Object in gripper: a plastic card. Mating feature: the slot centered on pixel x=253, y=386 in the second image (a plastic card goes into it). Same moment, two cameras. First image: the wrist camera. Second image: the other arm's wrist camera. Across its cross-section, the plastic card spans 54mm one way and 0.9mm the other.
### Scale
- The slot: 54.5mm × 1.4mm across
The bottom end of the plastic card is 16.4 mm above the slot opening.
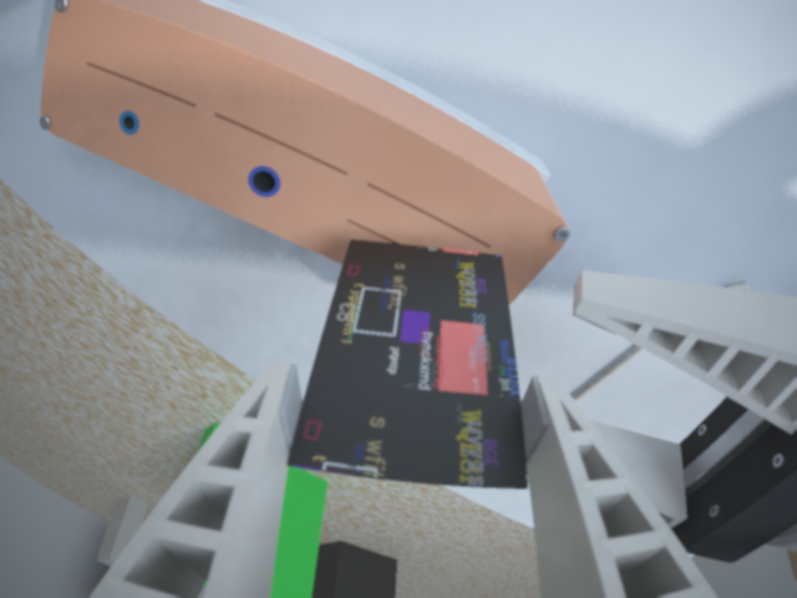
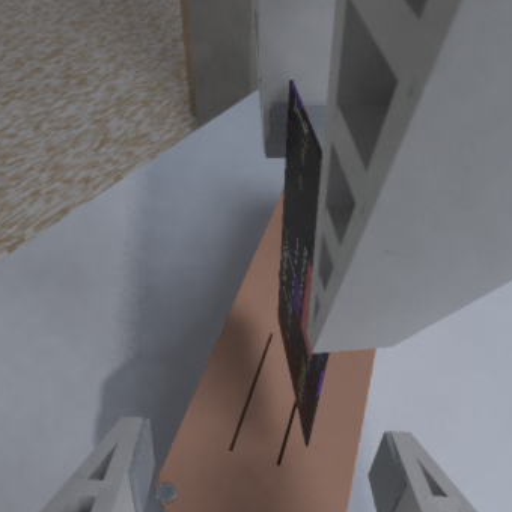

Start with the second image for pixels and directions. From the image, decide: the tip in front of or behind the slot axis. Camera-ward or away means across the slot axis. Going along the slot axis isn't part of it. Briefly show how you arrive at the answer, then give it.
The second image: tip at (291, 375), slot at (253, 386)
The first image: tip at (426, 247), slot at (408, 249)
Let g be the gap along the axis, d the offset away from the second image's camera, and s the offset to the right in the second image
s ≈ 13.6 mm
In the second image it looks 4.8 mm out along the axis: 0.48 g + 0.87 d - 0.07 s = 4.8
In the first image it looks -1.1 mm out along the axis: 0.56 g - 0.24 d - 0.79 s = -1.1
Solving: g = 16.2 mm, d = -2.3 mm
Final answer: in front

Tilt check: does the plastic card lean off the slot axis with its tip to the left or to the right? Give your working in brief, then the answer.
Tip at (291, 375)
50 mm back along its center line: (302, 274)
If it were straight, that would be at (310, 279)
The difference has a component of 8.8 px to the left
At about 3.85 px/mm, that's 8.8 / 3.85 = 2.3 mm
Its back end leans asin(2.3 / 50) = 3° that way, so its tip points to the right
Final answer: right

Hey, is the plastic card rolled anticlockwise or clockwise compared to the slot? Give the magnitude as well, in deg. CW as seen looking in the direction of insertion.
25 deg anticlockwise

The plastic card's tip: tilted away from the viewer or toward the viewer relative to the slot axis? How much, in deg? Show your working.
Tip at (291, 375)
50 mm back along its center line: (302, 274)
If it were straight, that would be at (310, 279)
The difference has a component of 3.5 px away from the viewer
At about 2.81 px/mm, that's 3.5 / 2.81 = 1.2 mm
Its back end leans asin(1.2 / 50) = 1° that way, so its tip points toward the viewer
Final answer: 1 deg toward
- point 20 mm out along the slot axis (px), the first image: (406, 280)
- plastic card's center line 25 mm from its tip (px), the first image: (423, 294)
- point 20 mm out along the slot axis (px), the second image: (254, 359)
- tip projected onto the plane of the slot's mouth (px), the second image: (287, 396)
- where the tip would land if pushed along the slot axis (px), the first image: (426, 223)
